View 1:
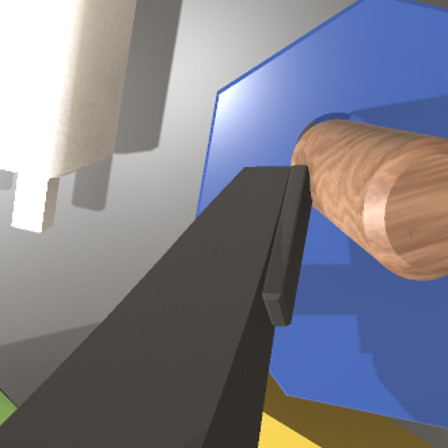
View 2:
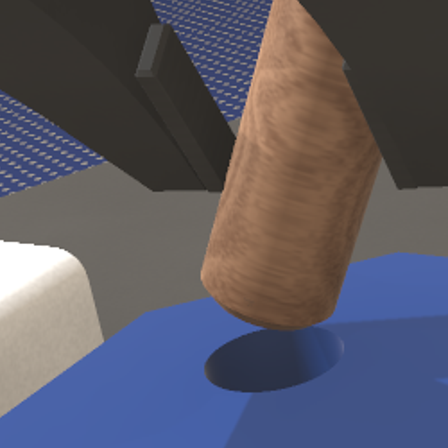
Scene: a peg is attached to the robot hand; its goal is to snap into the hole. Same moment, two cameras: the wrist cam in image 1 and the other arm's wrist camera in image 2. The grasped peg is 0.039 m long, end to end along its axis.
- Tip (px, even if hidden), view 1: (334, 163)
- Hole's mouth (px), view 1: (339, 156)
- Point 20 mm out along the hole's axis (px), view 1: (321, 186)
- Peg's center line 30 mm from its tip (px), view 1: (404, 196)
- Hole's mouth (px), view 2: (274, 357)
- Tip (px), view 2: (265, 301)
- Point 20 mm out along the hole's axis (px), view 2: (241, 195)
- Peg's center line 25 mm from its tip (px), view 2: (323, 99)
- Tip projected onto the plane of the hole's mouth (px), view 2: (275, 356)
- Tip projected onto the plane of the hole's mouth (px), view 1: (339, 154)
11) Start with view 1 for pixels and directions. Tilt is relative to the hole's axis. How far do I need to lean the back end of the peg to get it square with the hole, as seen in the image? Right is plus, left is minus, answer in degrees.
-23.9°
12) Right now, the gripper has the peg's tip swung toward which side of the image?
Left
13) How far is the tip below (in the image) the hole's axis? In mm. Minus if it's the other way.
0
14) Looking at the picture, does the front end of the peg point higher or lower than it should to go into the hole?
lower
